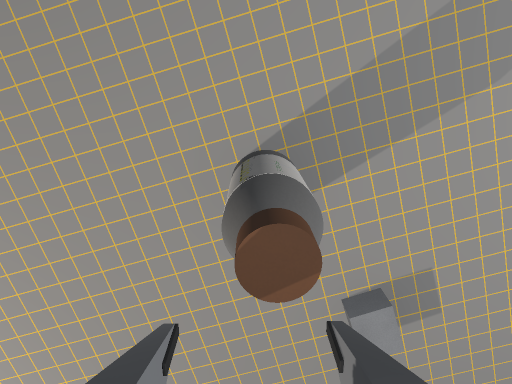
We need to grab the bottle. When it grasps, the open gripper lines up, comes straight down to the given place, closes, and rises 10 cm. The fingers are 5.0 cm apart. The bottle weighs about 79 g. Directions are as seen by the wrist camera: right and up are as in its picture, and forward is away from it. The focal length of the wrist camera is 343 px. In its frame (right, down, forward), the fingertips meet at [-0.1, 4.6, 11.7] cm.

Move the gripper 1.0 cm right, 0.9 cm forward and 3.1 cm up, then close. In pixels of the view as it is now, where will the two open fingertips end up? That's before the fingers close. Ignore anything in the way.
[211, 234] and [347, 232]

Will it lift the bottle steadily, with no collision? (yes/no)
yes
